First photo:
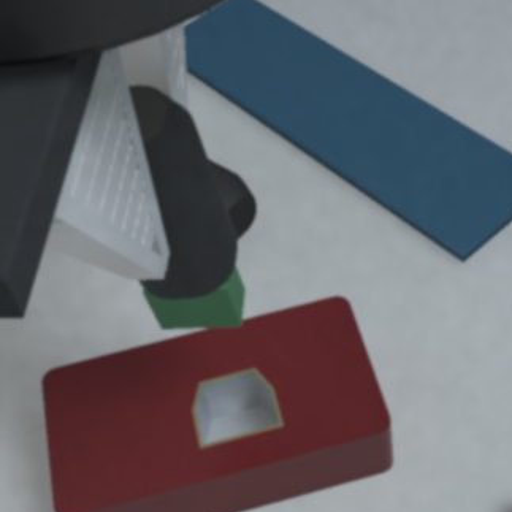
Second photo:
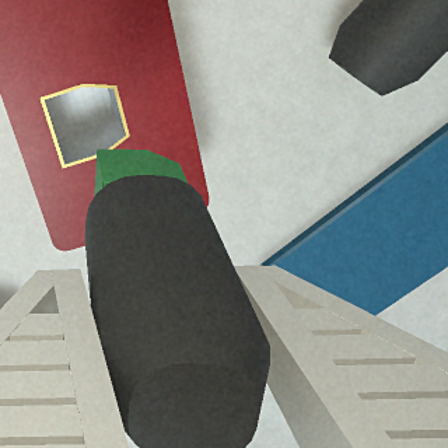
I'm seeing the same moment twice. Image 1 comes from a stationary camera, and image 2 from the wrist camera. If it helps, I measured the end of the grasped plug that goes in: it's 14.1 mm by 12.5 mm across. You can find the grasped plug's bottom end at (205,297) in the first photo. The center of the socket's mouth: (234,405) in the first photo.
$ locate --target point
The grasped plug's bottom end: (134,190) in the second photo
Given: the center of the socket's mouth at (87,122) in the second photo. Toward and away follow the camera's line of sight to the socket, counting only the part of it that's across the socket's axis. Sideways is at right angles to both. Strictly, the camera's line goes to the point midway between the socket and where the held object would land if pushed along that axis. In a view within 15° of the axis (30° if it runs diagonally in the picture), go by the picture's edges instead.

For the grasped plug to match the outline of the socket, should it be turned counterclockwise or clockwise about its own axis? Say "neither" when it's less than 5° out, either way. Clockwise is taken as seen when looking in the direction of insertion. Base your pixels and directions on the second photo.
Counterclockwise
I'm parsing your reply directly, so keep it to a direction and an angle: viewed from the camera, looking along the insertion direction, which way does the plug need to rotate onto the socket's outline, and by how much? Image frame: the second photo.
counterclockwise 18°
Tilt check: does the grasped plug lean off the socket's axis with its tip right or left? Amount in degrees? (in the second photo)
4° right
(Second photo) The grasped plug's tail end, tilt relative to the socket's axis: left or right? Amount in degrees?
4° left
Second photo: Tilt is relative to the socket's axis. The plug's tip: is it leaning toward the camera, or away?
away
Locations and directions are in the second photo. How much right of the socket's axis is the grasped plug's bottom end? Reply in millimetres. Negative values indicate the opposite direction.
+3.0
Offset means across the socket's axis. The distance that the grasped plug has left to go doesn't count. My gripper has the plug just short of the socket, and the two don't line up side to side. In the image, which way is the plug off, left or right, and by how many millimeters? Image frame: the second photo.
Right, 3.0 mm
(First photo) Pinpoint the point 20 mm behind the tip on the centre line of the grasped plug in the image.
(176,232)
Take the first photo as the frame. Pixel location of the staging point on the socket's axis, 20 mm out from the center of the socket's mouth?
(219,344)
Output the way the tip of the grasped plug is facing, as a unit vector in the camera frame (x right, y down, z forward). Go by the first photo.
[0.15, 0.60, 0.79]
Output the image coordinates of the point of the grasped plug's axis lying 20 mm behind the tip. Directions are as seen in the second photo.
(151,256)
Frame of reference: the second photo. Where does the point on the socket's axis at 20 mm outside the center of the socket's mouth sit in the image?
(105,168)
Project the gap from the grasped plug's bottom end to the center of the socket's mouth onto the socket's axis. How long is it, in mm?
30.1 mm
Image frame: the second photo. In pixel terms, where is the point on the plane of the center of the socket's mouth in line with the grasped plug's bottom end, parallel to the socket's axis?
(101,116)
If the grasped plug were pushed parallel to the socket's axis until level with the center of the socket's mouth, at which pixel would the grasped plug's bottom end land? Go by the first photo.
(230,393)
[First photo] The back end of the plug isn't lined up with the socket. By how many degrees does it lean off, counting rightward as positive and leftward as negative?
-5°
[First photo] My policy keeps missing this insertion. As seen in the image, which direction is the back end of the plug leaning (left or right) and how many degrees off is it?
Left, 5 degrees
